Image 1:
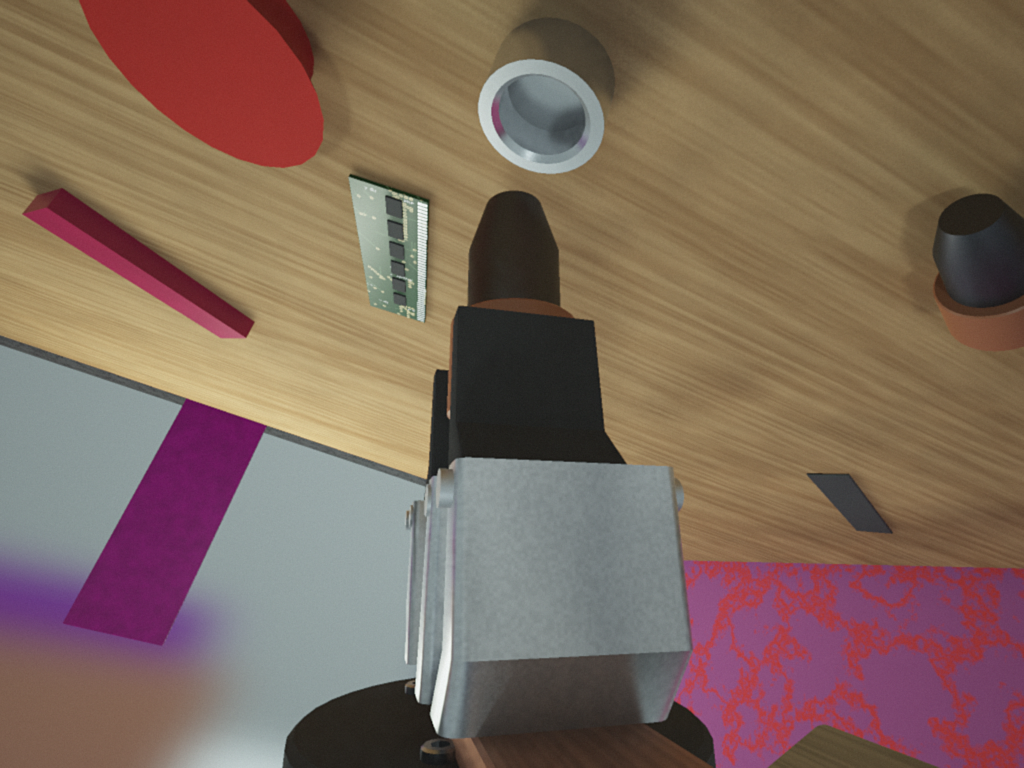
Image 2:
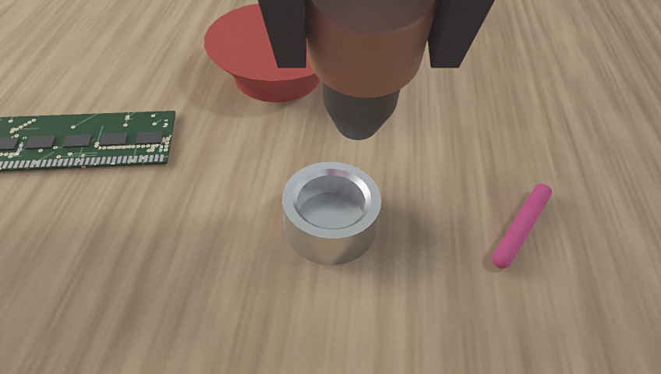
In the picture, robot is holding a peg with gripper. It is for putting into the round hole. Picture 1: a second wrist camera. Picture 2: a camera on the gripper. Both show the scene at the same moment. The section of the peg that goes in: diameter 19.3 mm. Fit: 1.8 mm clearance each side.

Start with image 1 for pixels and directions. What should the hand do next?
Tilt the peg's rear end 15 degrees left and 2 degrees towards the camera, pivoting on its leading end. Shift the peg 6 mm away from the camera. Then guide it straight in.
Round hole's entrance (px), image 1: [540, 122]
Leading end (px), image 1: [513, 209]
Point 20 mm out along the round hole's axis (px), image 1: [521, 179]
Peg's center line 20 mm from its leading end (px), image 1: [513, 290]
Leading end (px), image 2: [357, 121]
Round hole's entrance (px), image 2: [331, 197]
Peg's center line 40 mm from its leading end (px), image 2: [368, 12]
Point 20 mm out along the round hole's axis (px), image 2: [334, 155]
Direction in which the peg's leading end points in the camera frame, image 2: [0.00, 0.43, 0.90]
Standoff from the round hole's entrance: 34 mm
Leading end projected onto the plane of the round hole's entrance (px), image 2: [349, 198]
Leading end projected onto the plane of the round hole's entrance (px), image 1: [548, 104]
